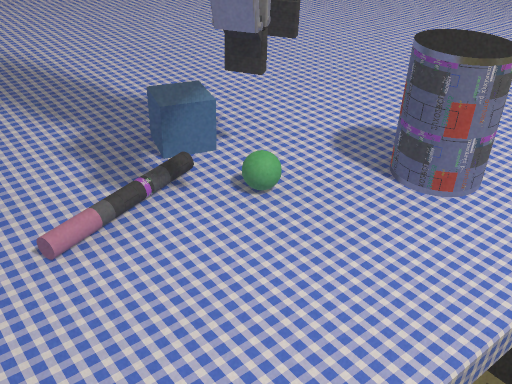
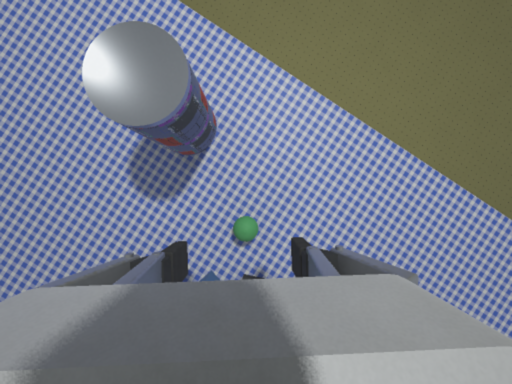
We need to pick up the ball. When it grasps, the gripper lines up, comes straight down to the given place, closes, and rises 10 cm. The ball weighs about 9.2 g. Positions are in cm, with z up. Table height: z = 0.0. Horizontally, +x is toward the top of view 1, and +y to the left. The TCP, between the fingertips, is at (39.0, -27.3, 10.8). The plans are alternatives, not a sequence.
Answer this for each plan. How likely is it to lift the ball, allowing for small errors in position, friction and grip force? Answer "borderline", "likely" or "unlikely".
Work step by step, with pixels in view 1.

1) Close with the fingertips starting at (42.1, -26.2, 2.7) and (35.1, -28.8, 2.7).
Open fingertips: (246, 137) and (282, 182)
Their height above the table: 2.7 cm
Way in: clear.
The fingers overlap it by 0.4 cm from their tips.
They meet a corner or a slope.
That's too steep for friction to hold.
Answer: unlikely

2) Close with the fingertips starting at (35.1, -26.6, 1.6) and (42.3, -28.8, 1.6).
Open fingertips: (251, 194) and (278, 149)
Their height above the table: 1.6 cm
Way in: clear.
The fingers overlap it by 1.5 cm from their tips.
Width at the pads: 3.0 cm
Once gripped, the pads press on it about 10° from head-on.
Weight: about 9.2 g
Center of mass: (261, 170), 0.3 cm horizontally from the middle of where it's gripped
The pads can hold that.
Answer: likely

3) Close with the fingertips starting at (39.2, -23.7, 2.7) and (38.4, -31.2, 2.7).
Open fingertips: (214, 152) and (312, 160)
Their height above the table: 2.7 cm
Way in: clear.
The fingers overlap it by 0.4 cm from their tips.
They meet a corner or a slope.
That's too steep for friction to hold.
Answer: unlikely
